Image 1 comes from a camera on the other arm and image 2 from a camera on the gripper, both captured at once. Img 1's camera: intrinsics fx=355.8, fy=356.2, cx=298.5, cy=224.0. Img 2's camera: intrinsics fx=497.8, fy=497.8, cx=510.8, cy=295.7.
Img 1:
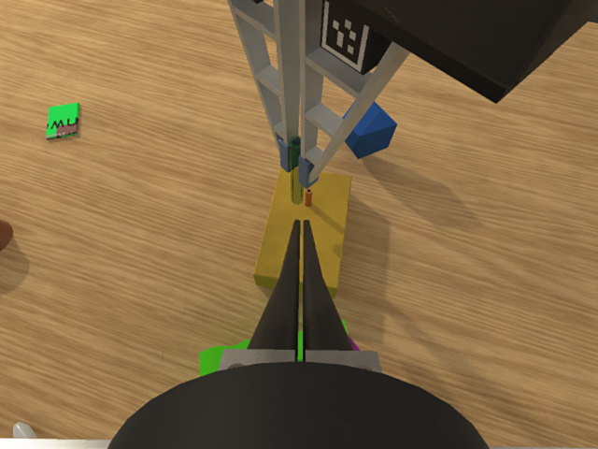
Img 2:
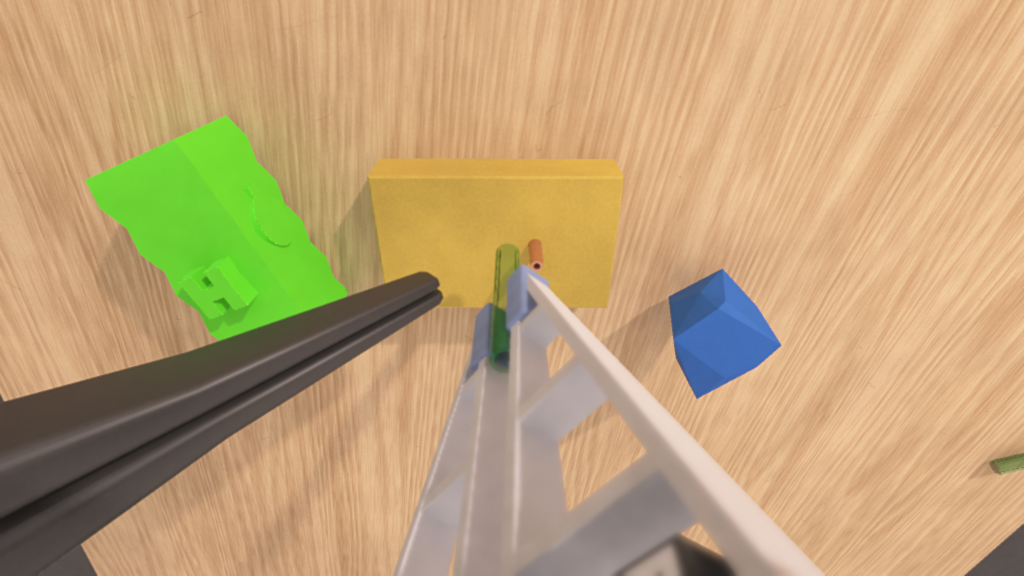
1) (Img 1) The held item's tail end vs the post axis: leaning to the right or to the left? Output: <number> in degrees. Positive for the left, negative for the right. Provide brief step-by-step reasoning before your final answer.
Leading end at (297, 199)
30 mm back along its center line: (297, 166)
If it were straight, that would be at (297, 166)
The difference has a component of 0.0 px to the left
At about 2.02 px/mm, that's 0.0 / 2.02 = 0.0 mm
Its tail end leans asin(0.0 / 30) = 0° that way
Answer: 0
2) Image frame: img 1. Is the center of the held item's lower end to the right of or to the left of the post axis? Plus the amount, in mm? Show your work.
Leading end at (297, 199), post at (308, 190)
Gap along the axis ≈ 2.5 mm
Pushed straight on, it lands at (297, 201)
Its miss has a component of 11.5 px to the left
Scale that way ≈ 1.72 px/mm
Offset = 11.5 / 1.72 = 6.7 mm
Answer: 6.7 mm left
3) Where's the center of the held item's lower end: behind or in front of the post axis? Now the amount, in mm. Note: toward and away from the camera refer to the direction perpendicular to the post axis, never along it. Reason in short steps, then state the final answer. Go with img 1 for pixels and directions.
Img 1: leading end at (297, 199), post at (308, 190)
Img 2: leading end at (507, 253), post at (536, 266)
Let g be the gap along the axis, d the offset away from img 1's camera, and s the offset to the right in img 1
s ≈ -6.7 mm
In img 1 it looks -5.3 mm out along the axis: 0.56 g + 0.83 d + 0.02 s = -5.3
In img 2 it looks -8.1 mm across the axis (right is positive): 1.0 d + 0.03 s = -8.1
Solving: g = 2.5 mm, d = -7.9 mm
Answer: 7.9 mm in front
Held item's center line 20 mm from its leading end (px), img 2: (507, 289)
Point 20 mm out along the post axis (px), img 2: (540, 302)
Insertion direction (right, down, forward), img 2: [0.00, -0.53, 0.85]
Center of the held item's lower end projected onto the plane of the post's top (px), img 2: (507, 249)
